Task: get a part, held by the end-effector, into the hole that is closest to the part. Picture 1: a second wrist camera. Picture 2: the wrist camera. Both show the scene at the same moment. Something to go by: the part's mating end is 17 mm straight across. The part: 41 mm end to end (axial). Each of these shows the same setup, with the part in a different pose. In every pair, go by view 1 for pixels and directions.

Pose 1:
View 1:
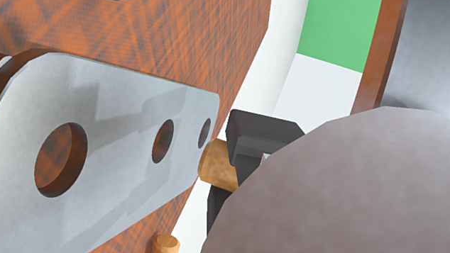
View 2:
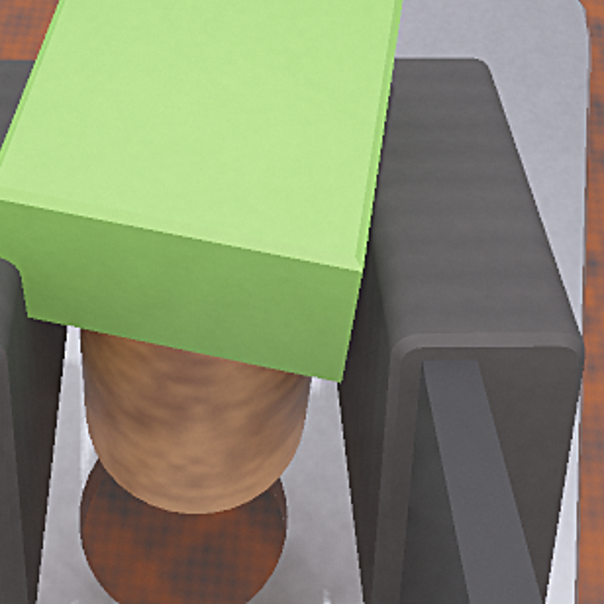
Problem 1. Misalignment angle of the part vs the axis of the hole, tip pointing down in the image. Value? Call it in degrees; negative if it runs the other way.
-0.5
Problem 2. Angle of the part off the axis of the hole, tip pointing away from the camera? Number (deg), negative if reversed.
-2.2
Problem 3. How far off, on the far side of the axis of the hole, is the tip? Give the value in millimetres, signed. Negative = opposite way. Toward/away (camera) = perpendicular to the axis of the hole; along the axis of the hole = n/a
1.6
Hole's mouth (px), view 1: [163, 141]
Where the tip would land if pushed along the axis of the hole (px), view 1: [164, 143]
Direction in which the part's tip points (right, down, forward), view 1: [-0.93, -0.31, 0.20]

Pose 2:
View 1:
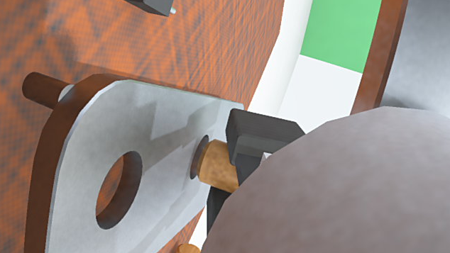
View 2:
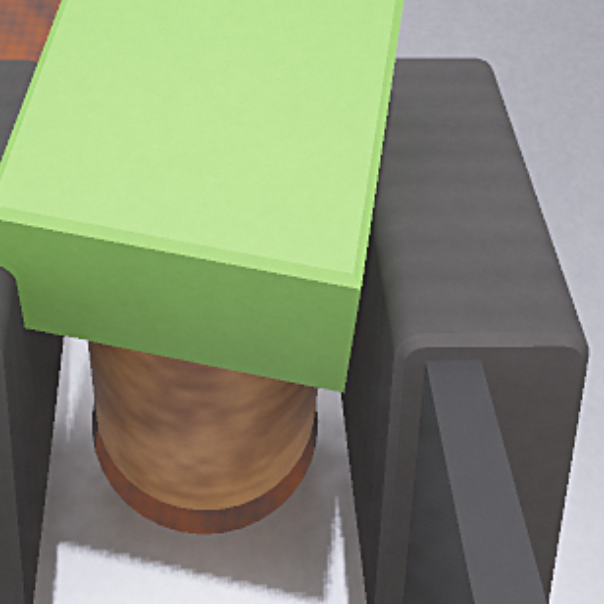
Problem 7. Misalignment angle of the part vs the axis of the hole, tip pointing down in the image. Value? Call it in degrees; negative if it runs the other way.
-0.1
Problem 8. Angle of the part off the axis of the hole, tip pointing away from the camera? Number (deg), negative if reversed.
0.0
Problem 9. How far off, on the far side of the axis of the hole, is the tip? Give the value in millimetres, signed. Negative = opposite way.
0.0
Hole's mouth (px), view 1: [199, 157]
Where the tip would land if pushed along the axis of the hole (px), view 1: [199, 157]
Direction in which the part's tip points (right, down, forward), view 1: [-0.92, -0.30, 0.24]

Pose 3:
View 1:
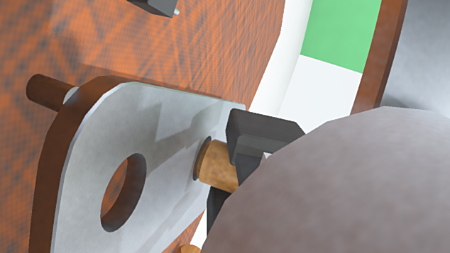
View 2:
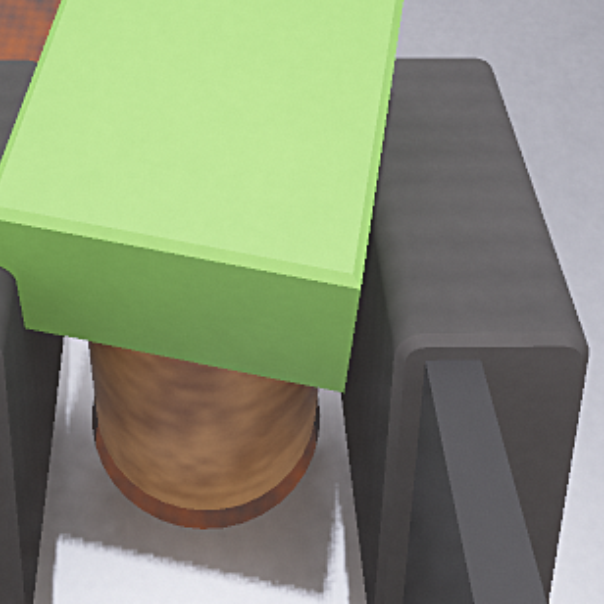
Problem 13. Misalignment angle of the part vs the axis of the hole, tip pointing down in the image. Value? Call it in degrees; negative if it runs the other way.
0.0
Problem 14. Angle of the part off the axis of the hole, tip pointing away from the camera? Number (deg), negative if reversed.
0.0
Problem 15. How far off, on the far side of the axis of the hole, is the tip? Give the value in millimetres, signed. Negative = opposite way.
0.0
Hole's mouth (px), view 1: [202, 158]
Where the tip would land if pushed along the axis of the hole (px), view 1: [202, 158]
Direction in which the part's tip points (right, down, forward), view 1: [-0.92, -0.30, 0.24]

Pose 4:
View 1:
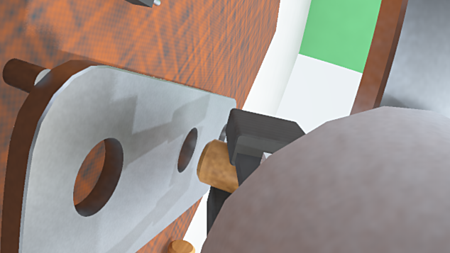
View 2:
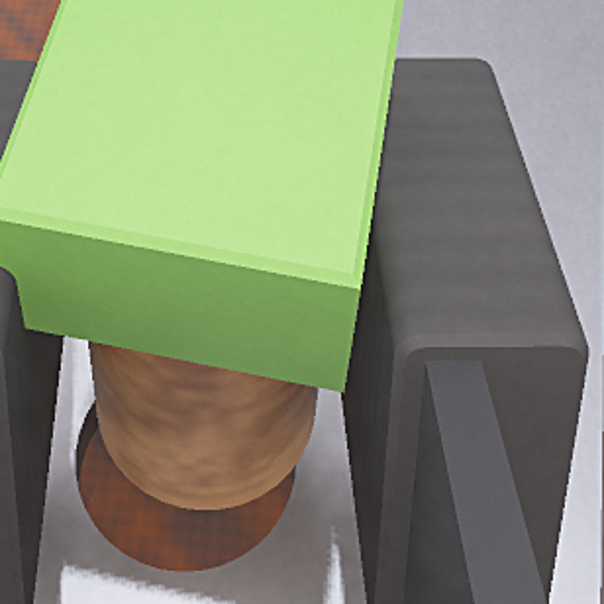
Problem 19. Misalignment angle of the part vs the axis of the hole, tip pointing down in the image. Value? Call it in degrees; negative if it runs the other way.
0.0
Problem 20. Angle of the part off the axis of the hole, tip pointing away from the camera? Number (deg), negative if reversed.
0.0
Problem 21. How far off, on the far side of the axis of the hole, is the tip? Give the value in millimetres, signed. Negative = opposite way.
1.6
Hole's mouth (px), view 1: [188, 150]
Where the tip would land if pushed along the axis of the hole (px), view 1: [188, 153]
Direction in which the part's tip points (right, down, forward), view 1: [-0.92, -0.30, 0.24]

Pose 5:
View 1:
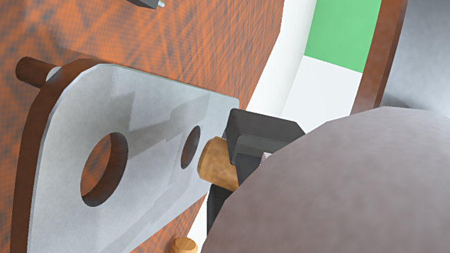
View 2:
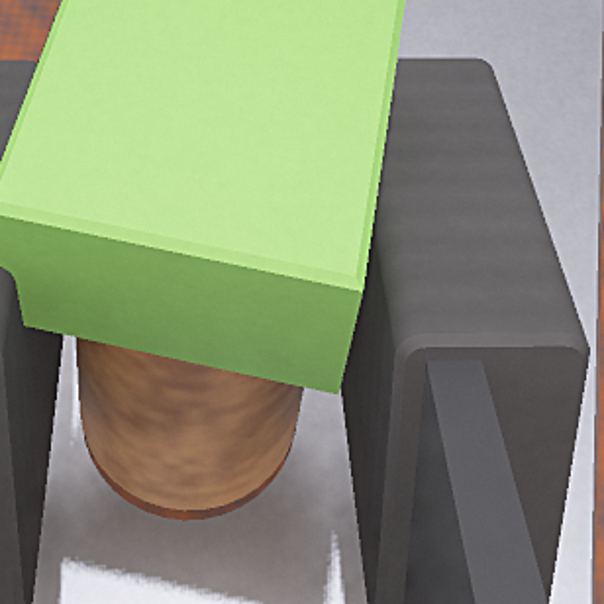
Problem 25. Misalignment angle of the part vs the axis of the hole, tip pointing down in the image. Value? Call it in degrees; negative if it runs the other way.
-1.5
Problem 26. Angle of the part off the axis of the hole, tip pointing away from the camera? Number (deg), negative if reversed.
-1.9
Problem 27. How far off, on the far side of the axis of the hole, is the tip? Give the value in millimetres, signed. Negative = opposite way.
-2.7
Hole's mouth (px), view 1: [190, 147]
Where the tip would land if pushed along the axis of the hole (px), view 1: [188, 149]
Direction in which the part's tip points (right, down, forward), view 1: [-0.92, -0.33, 0.23]
